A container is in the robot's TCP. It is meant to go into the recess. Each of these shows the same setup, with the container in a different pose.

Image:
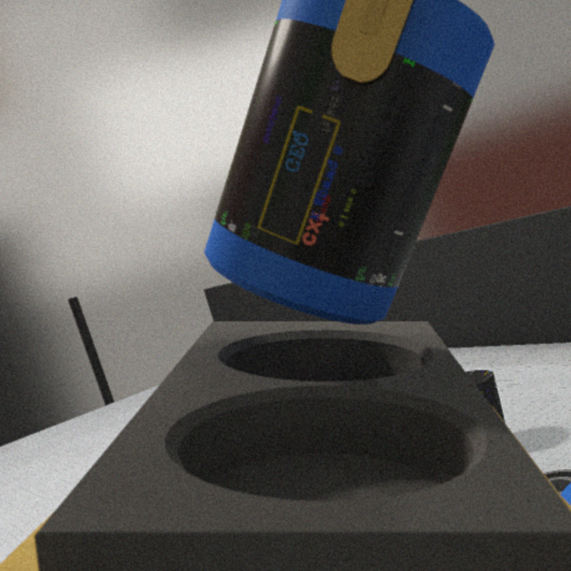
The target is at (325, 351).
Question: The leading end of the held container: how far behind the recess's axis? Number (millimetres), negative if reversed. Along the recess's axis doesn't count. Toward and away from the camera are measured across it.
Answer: 1

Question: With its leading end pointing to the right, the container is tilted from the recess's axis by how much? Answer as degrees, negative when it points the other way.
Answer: -20

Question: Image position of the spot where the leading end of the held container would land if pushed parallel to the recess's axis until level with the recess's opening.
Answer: (294, 351)

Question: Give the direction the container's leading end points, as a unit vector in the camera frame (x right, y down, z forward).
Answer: [-0.34, 0.90, 0.28]

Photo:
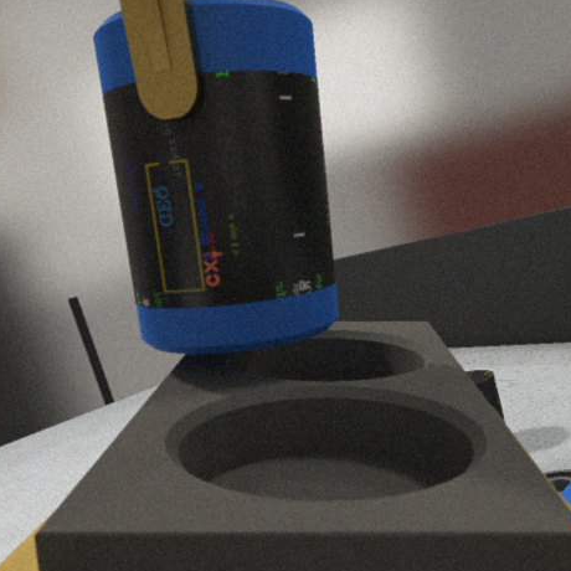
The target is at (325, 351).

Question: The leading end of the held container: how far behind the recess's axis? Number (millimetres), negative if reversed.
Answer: -5

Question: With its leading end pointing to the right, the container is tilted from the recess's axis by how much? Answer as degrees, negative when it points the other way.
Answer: 5

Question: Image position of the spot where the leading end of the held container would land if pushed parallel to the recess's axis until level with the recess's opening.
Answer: (243, 357)

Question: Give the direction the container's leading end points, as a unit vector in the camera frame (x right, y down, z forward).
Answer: [0.09, 0.97, 0.24]

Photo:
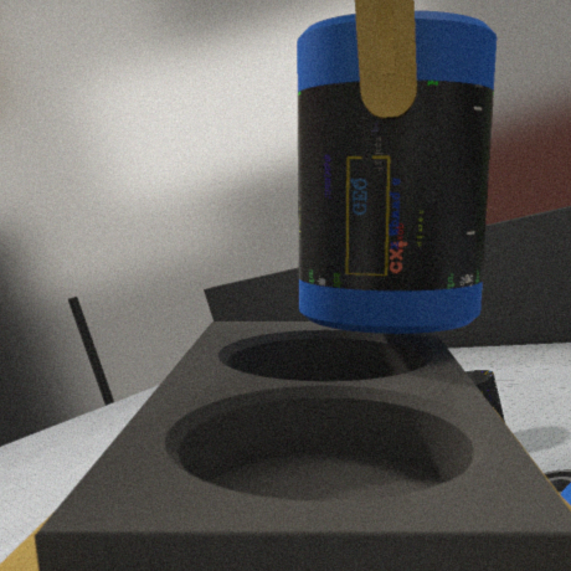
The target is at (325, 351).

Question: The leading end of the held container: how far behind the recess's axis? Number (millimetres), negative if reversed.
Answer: 10

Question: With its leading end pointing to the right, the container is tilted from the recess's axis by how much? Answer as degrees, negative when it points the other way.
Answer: 0

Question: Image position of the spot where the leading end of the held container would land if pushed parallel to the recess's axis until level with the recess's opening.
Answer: (388, 343)

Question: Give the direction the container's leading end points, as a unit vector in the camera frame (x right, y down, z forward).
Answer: [0.00, 0.97, 0.26]

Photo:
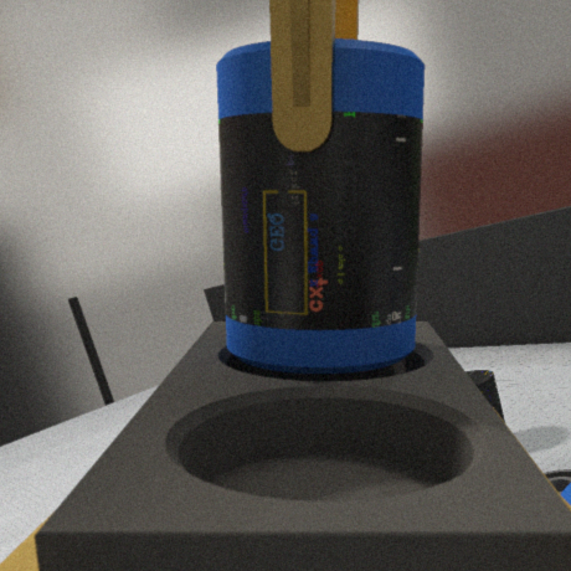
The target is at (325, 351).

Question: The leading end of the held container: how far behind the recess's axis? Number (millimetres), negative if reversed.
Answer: 0

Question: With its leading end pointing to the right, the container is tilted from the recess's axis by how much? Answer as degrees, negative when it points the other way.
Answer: 0

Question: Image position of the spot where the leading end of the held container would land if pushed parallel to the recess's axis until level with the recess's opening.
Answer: (321, 351)

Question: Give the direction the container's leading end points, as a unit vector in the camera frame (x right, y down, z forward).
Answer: [0.00, 0.97, 0.26]

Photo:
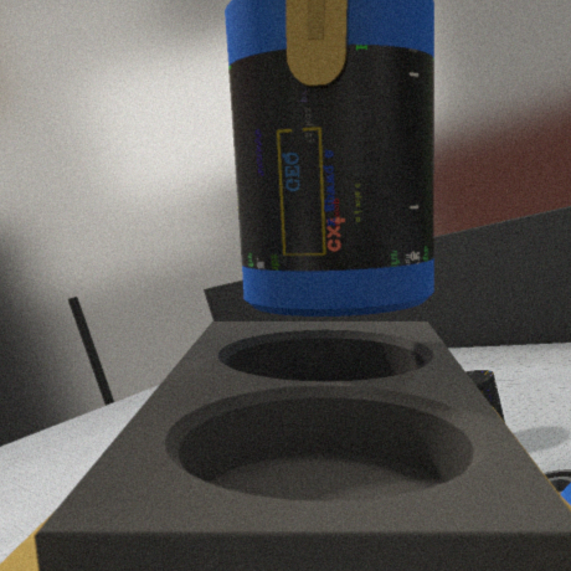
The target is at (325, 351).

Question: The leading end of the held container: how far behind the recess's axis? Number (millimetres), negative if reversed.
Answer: 2

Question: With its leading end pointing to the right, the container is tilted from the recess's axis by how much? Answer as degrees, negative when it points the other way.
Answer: 2

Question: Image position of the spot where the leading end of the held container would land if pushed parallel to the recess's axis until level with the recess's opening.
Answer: (338, 349)

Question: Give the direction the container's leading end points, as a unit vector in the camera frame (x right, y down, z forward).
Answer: [0.04, 0.97, 0.25]

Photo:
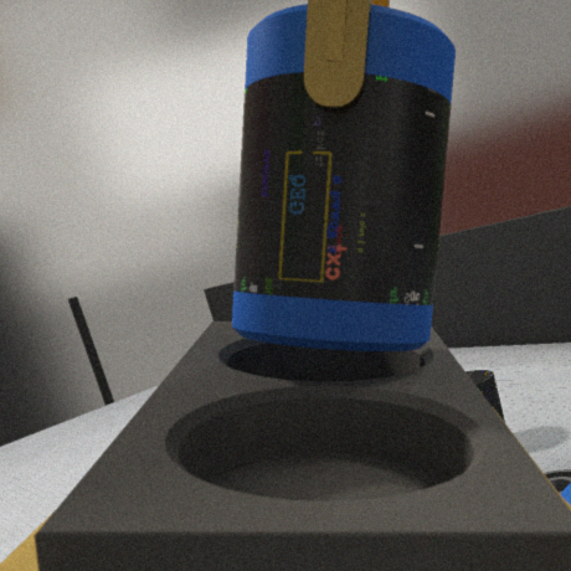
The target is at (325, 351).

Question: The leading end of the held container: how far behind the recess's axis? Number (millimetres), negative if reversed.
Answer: -8

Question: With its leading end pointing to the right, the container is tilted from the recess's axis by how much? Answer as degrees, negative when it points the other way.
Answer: -4

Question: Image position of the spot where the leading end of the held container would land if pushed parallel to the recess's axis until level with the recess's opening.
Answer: (330, 359)

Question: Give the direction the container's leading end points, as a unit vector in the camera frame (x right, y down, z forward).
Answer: [-0.07, 0.99, 0.13]

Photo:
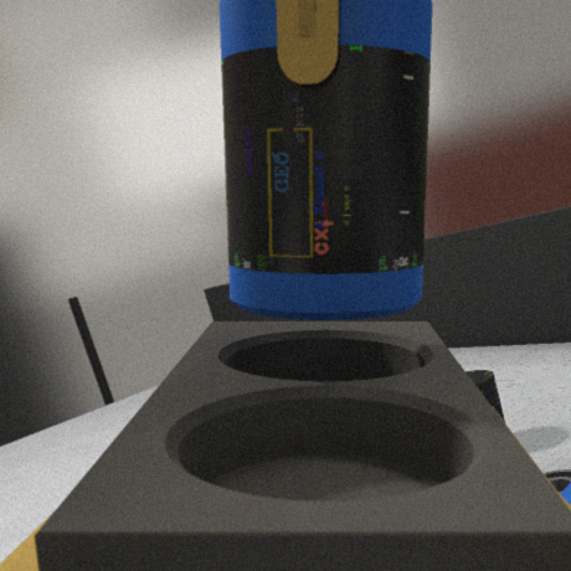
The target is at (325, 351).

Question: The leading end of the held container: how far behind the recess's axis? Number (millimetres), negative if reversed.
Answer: 0

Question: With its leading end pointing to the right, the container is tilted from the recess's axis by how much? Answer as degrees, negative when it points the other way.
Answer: 0

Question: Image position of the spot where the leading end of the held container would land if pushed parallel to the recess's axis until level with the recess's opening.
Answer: (325, 351)

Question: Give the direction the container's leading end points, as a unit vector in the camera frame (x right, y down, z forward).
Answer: [0.00, 0.97, 0.26]

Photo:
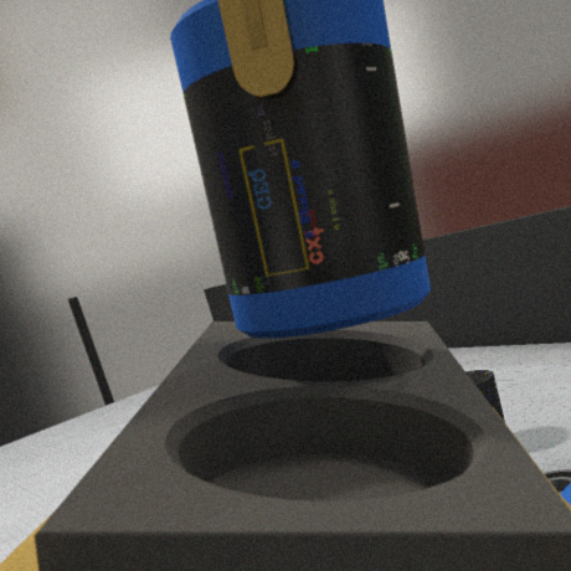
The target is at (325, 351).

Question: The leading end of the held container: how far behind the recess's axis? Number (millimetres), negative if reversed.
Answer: -5

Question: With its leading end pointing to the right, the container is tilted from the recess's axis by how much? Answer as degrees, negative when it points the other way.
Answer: 11

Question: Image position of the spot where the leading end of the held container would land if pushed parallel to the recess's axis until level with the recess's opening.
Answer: (334, 357)

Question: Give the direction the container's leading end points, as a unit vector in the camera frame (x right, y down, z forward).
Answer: [0.19, 0.96, 0.22]
